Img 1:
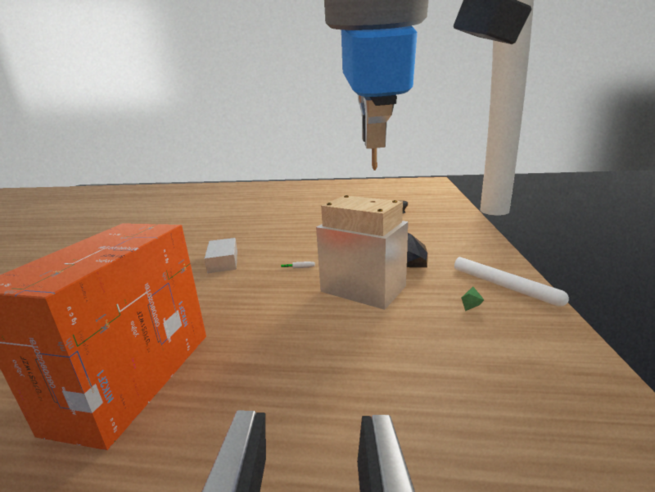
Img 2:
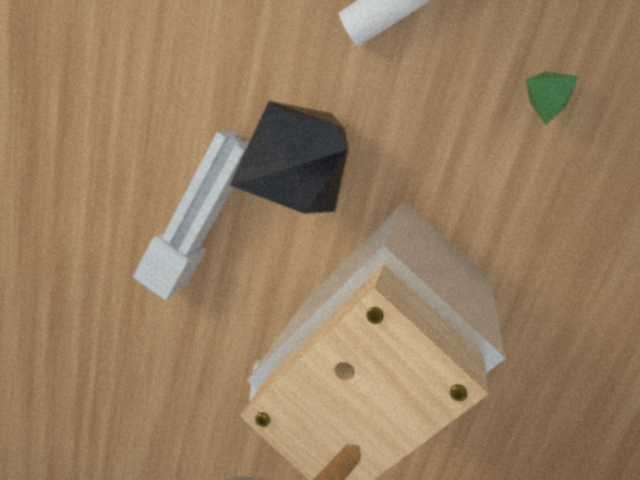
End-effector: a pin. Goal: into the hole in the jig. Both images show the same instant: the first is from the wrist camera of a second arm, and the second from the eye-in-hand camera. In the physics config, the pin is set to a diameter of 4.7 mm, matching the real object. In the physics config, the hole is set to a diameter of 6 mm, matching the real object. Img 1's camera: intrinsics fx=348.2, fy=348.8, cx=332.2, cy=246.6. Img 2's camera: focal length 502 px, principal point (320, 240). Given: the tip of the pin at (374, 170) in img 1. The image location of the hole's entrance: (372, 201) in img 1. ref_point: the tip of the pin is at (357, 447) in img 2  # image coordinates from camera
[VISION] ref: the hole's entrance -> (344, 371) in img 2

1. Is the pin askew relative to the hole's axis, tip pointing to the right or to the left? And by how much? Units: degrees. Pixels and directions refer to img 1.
Right, 1°
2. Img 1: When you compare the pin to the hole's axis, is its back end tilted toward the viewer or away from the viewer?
Away
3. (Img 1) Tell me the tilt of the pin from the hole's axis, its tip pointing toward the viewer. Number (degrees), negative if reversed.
+18
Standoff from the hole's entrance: 30.3 mm
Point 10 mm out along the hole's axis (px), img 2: (337, 390)
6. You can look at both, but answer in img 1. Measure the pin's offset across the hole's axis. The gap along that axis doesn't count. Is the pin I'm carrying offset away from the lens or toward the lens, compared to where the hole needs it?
It's offset toward the lens.
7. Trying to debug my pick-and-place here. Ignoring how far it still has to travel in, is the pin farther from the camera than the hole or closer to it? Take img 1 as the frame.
Closer
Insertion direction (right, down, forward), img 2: [0.25, -0.27, 0.93]
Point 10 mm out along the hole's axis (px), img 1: (372, 191)
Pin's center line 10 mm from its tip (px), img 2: (335, 472)
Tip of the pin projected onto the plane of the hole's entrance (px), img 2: (376, 376)
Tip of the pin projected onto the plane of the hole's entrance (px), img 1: (374, 204)
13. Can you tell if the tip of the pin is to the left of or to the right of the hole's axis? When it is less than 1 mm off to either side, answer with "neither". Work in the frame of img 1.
Right
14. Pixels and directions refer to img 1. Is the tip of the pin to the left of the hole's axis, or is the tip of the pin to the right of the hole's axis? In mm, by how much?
Right, 1.9 mm
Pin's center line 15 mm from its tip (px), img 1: (374, 153)
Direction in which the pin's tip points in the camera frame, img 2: [0.53, -0.19, 0.83]
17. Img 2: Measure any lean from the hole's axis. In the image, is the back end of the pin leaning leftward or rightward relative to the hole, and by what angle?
Leftward, 18°
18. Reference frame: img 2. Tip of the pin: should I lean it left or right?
Left.
